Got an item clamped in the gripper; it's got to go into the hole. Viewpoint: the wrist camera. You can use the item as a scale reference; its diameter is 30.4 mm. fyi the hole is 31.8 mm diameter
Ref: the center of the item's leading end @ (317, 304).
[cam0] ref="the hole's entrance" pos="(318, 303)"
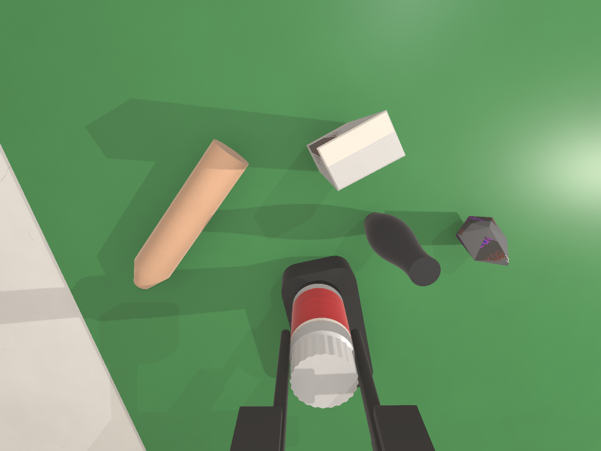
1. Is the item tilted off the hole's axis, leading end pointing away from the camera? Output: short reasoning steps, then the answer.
Leading end at (317, 304)
50 mm back along its center line: (322, 365)
If it were straight, that would be at (327, 361)
The difference has a component of 3.2 px away from the camera
At about 1.87 px/mm, that's 3.2 / 1.87 = 1.7 mm
Its rear end leans asin(1.7 / 50) = 2° that way, so its leading end points toward the camera
Answer: no
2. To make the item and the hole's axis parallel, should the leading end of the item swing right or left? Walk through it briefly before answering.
Leading end at (317, 304)
50 mm back along its center line: (322, 365)
If it were straight, that would be at (327, 361)
The difference has a component of 5.0 px left
At about 2.23 px/mm, that's 5.0 / 2.23 = 2.2 mm
Its rear end leans asin(2.2 / 50) = 3° that way, so its leading end points right
Answer: left
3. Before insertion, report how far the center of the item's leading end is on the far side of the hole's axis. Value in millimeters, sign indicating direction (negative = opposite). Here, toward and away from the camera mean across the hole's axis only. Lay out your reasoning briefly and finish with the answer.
Leading end at (317, 304), hole at (318, 303)
Gap along the axis ≈ 7.0 mm
Pushed straight in, it lands at (316, 298)
Its miss has a component of 4.7 px toward the camera
Scale that way ≈ 1.42 px/mm
Offset = 4.7 / 1.42 = 3.3 mm
Answer: -3.3
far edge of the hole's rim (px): (321, 325)
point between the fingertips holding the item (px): (320, 336)
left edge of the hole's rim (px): (293, 307)
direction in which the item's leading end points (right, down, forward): [0.01, -0.31, 0.95]
